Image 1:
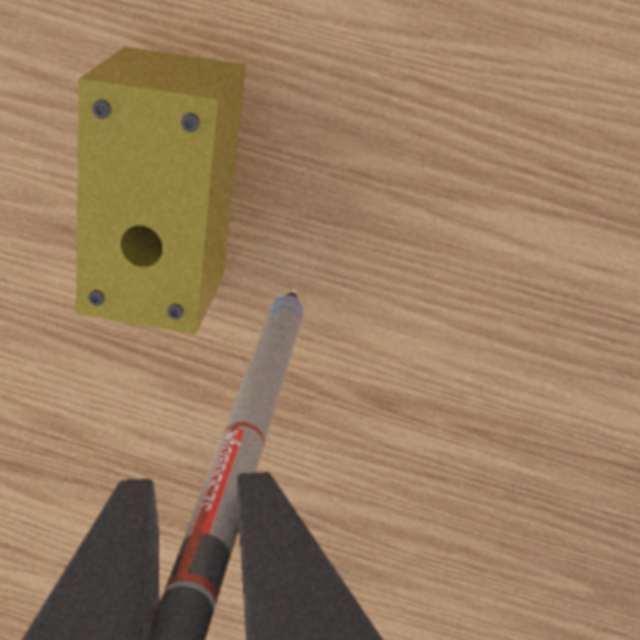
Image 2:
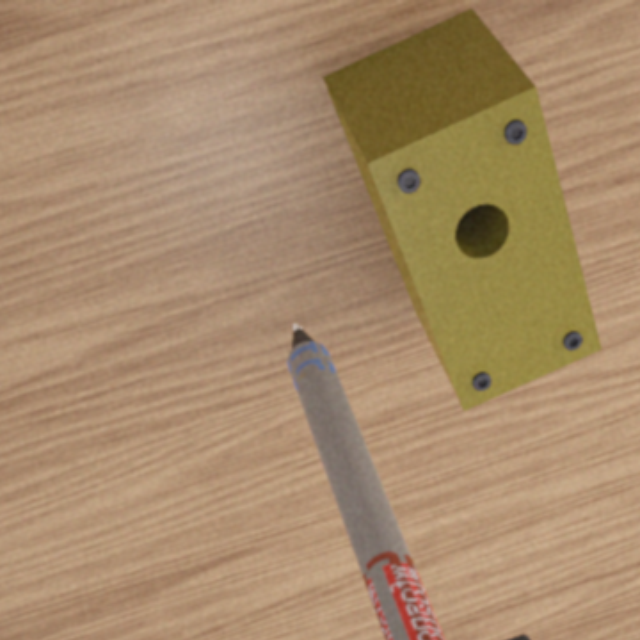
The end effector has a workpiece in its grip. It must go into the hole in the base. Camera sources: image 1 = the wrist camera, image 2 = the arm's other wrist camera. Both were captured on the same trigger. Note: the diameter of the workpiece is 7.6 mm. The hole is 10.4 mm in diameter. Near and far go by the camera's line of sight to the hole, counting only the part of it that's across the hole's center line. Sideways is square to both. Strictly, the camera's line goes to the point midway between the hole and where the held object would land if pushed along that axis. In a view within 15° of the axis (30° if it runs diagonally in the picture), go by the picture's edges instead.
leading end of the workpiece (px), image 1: (293, 291)
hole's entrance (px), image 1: (141, 246)
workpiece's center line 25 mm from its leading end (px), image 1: (278, 337)
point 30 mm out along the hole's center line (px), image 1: (106, 296)
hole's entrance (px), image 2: (482, 231)
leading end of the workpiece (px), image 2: (295, 325)
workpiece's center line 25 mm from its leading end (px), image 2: (325, 404)
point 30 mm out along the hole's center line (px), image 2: (535, 317)
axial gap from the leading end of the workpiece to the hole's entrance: 6.1 mm
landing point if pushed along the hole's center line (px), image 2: (289, 308)
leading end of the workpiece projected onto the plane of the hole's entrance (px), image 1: (297, 281)
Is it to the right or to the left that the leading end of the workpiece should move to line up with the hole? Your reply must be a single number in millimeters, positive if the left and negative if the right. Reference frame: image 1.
36.3
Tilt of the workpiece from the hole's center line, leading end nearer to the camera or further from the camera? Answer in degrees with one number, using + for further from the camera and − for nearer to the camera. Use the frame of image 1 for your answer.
-0.2
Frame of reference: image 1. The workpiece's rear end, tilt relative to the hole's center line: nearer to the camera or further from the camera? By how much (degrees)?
0.2 degrees further
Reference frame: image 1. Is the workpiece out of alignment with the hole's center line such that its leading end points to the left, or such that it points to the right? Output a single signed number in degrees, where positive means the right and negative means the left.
0.4
